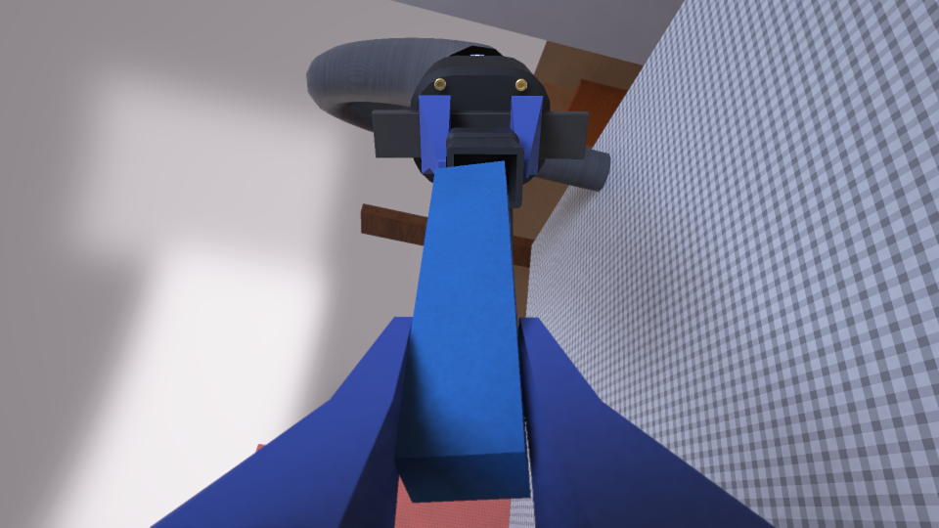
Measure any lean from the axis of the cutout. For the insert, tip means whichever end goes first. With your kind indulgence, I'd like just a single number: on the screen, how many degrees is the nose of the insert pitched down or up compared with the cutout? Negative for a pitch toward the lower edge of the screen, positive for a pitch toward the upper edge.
+20°
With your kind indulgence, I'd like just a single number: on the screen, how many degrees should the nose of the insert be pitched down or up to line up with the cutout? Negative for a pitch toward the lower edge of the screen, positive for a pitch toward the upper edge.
-20°
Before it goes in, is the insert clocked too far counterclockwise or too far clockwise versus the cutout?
counterclockwise
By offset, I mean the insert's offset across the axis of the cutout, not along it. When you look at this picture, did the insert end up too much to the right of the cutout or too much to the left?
left
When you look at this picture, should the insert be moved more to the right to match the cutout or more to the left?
right
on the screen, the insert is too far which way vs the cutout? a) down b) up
b
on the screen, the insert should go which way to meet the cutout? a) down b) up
a
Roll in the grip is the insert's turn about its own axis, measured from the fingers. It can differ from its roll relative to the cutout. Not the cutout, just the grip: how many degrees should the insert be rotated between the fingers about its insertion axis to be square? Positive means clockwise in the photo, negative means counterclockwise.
8°
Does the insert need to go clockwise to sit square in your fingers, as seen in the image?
Yes
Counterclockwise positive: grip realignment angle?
-8°
